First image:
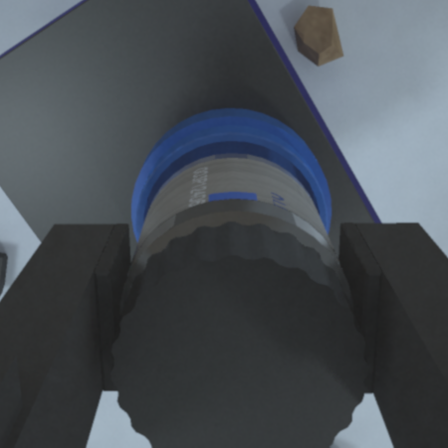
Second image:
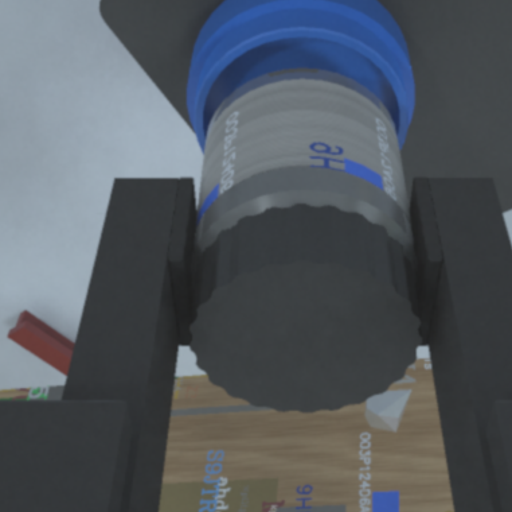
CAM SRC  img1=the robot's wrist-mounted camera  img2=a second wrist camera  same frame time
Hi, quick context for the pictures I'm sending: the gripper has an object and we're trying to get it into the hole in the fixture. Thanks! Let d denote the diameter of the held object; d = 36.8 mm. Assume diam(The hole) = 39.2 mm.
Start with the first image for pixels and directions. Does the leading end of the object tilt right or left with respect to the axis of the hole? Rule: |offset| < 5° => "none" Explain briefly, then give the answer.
Leading end at (231, 234)
30 mm back along its center line: (234, 302)
If it were straight, that would be at (235, 302)
The difference has a component of 0.3 px left
At about 6.02 px/mm, that's 0.3 / 6.02 = 0.0 mm
Its rear end leans asin(0.0 / 30) = 0° that way
Final answer: none
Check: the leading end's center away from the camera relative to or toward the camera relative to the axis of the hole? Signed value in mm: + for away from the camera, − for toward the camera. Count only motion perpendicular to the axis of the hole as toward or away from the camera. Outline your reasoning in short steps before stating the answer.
The first image: leading end at (231, 234), hole at (231, 226)
The second image: leading end at (301, 145), hole at (301, 125)
Let g be the gap along the axis, d the offset away from the first image's camera, and s the offset to the right in the first image
s ≈ 0.0 mm
In the first image it looks 1.7 mm out along the axis: 0.37 g + 0.93 d = 1.7
In the second image it looks 3.8 mm out along the axis: 0.57 g - 0.82 d + 0.02 s = 3.8
Solving: g = 5.9 mm, d = -0.5 mm
Final answer: -0.5
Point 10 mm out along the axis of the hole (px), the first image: (232, 244)
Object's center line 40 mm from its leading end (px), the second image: (304, 296)
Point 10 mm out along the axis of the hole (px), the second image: (301, 156)
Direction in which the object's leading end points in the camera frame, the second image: [0.00, -0.68, 0.73]
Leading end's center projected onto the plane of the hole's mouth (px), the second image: (301, 127)
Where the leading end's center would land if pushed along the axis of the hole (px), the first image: (231, 224)
